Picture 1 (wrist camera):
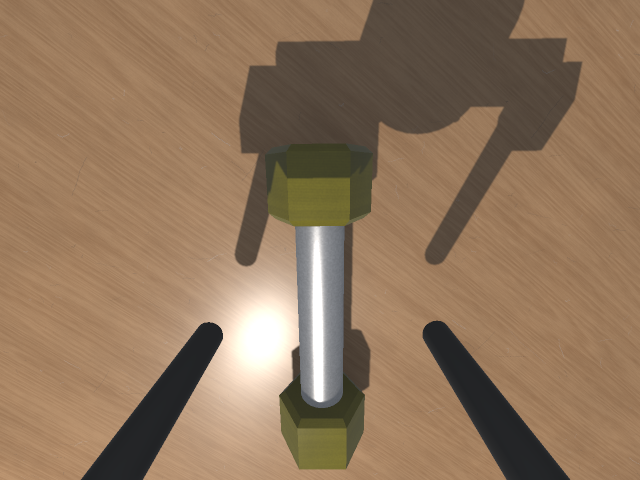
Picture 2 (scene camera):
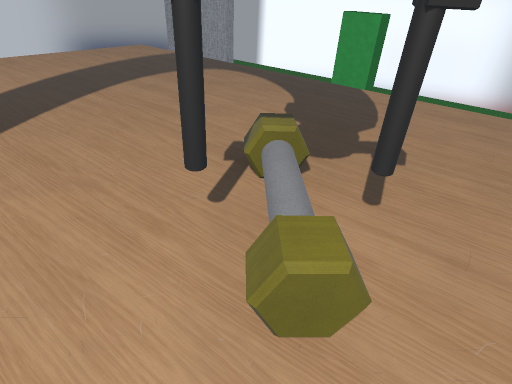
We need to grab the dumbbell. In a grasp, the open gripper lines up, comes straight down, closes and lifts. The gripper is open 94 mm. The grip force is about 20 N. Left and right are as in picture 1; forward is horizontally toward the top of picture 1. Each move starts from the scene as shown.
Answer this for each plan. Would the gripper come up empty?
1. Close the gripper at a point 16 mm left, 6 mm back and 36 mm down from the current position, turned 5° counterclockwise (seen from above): No
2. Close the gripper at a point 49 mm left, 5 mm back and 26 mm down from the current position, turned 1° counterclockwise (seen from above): Yes
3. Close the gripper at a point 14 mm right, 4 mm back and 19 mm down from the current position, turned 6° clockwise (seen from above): No
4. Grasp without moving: Yes
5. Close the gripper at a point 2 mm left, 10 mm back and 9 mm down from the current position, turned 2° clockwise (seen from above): Yes
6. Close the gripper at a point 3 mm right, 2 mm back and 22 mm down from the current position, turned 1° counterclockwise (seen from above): No
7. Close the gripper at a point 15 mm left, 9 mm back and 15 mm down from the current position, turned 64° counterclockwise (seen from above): Yes
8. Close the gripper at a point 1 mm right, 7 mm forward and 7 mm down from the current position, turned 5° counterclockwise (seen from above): Yes
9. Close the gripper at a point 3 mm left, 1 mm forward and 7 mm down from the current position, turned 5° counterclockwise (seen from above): Yes
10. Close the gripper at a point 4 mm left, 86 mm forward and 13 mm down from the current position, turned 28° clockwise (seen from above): Yes
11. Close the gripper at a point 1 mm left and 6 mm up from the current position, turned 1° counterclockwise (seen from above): Yes
